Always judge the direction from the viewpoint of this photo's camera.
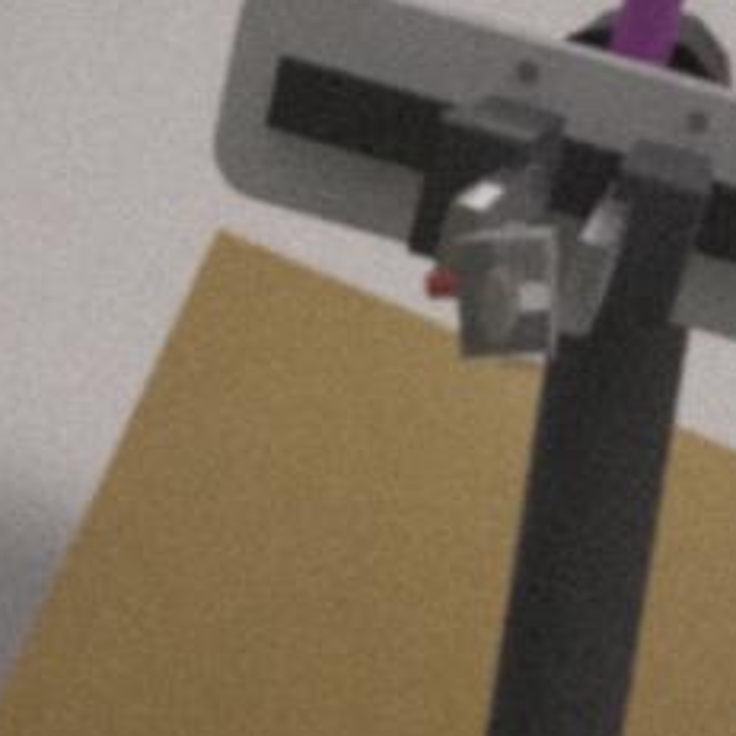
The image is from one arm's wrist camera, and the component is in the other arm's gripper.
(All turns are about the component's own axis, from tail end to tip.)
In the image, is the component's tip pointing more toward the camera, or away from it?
toward
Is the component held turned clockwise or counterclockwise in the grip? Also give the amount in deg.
18° counterclockwise
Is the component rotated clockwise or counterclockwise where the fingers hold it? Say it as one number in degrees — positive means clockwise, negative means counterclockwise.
-18
